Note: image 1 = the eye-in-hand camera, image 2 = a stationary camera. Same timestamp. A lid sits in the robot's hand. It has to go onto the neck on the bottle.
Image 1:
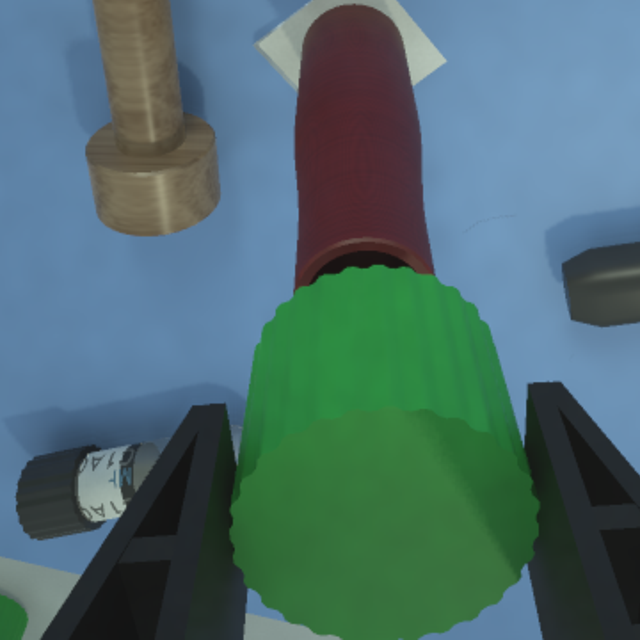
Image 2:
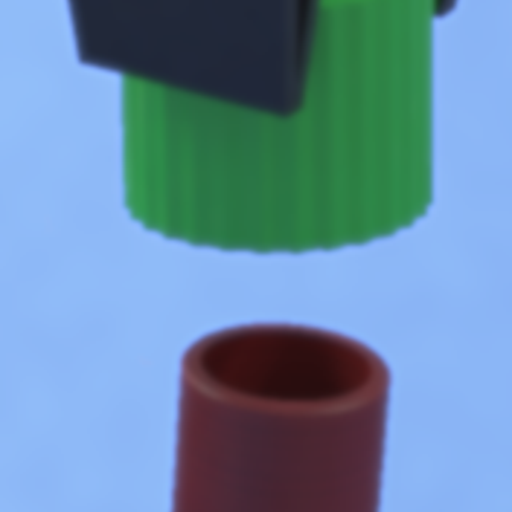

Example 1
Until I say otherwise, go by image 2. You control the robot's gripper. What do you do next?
Swing the lid's rear end 5° right and 2° toward the camera, pivoting on its leading end. Move the lid 2 mm right and 1 mm toward the camera. Then slide it straight on.

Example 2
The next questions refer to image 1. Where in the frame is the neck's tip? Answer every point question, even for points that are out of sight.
[365, 299]

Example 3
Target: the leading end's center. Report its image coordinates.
[375, 370]

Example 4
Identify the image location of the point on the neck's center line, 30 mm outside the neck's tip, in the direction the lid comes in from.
[378, 549]

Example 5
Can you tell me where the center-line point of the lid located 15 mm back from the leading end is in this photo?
[383, 496]

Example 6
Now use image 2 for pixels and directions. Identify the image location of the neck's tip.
[286, 364]

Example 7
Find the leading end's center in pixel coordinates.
[278, 198]

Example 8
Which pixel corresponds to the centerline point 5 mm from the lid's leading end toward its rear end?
[277, 135]

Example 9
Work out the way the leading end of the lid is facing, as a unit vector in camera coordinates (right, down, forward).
[0.03, 0.95, 0.32]

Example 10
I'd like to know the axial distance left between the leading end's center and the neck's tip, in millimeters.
13 mm

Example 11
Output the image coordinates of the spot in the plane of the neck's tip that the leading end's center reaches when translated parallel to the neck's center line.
[266, 355]

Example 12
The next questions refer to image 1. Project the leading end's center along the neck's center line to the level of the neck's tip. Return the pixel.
[370, 284]

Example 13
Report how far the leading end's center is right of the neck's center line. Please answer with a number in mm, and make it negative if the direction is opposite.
1

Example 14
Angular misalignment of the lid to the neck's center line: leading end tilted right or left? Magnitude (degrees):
0°
